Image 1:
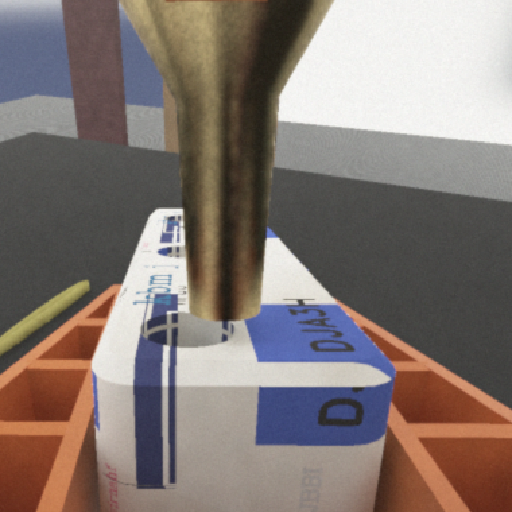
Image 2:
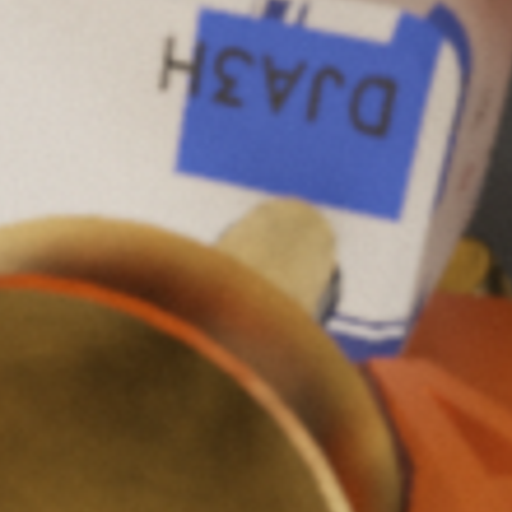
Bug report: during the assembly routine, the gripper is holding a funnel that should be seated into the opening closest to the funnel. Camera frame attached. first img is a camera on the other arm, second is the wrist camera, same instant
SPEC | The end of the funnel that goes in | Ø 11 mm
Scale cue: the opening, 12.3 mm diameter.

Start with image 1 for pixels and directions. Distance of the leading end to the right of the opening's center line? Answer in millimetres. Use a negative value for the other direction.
+4.5

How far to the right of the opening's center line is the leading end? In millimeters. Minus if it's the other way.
+4.5

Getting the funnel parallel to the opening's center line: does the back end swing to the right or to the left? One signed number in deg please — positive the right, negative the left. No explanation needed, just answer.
+1.3

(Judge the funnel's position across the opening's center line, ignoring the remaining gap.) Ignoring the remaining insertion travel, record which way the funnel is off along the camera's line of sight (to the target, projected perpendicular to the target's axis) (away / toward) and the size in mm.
Toward, 1.0 mm

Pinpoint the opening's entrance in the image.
(187, 328)

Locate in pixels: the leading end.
(224, 309)

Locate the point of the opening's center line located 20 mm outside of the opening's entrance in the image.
(189, 165)

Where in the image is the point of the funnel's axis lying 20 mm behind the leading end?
(226, 137)

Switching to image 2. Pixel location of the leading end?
(286, 247)

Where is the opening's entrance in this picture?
(272, 281)

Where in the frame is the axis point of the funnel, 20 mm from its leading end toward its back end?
(220, 338)

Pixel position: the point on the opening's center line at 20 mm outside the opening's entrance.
(208, 367)

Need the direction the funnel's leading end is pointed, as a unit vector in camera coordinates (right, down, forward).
[0.39, -0.45, 0.81]

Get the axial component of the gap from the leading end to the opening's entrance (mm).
3.1 mm

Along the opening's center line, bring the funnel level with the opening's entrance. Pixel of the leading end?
(294, 236)

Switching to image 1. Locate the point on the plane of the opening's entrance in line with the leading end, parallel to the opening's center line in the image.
(223, 332)
